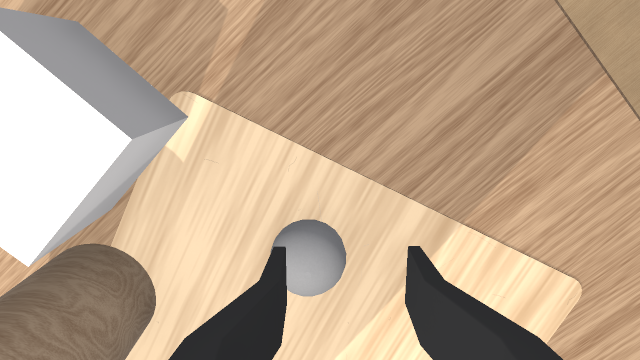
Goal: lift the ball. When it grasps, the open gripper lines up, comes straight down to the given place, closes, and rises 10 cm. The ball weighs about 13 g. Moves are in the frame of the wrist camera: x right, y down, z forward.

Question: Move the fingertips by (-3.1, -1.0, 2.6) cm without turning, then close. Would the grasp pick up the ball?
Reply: No

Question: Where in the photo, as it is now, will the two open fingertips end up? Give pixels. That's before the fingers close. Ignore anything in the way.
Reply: (221, 240) and (323, 239)

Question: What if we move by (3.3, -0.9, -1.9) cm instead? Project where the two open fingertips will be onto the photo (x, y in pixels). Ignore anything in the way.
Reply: (383, 261) and (518, 261)

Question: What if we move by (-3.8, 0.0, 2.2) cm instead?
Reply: (201, 264) and (306, 263)
